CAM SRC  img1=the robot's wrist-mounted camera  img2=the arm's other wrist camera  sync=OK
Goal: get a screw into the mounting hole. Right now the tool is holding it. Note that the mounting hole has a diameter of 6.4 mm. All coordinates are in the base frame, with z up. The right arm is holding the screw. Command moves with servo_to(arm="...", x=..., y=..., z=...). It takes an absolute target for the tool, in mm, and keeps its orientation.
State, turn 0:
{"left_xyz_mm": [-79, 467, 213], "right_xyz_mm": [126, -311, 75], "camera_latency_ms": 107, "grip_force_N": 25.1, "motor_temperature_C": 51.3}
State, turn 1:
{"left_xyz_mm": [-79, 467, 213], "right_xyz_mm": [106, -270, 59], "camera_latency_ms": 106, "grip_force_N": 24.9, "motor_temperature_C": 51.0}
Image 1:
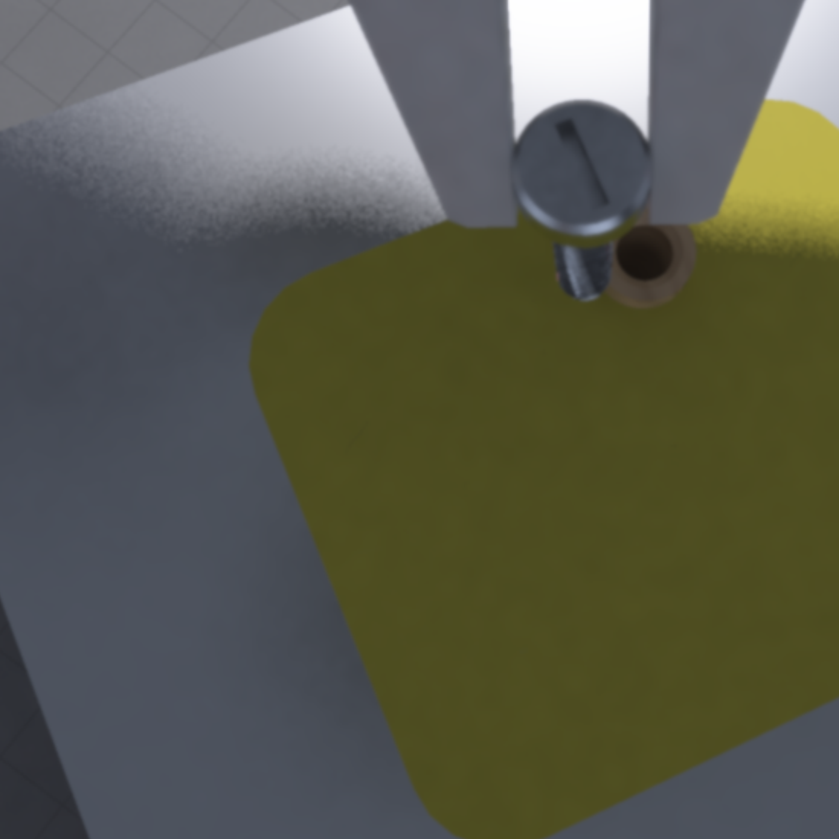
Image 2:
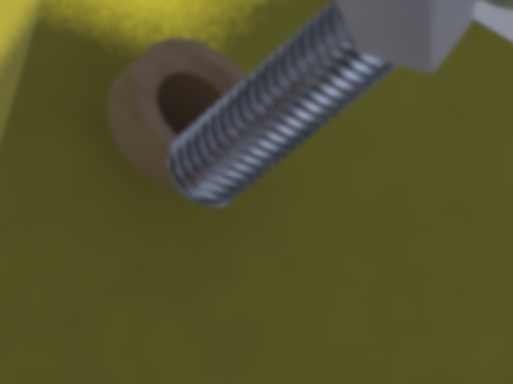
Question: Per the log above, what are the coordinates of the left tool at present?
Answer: [-79, 467, 213]

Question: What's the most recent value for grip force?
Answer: 24.9 N
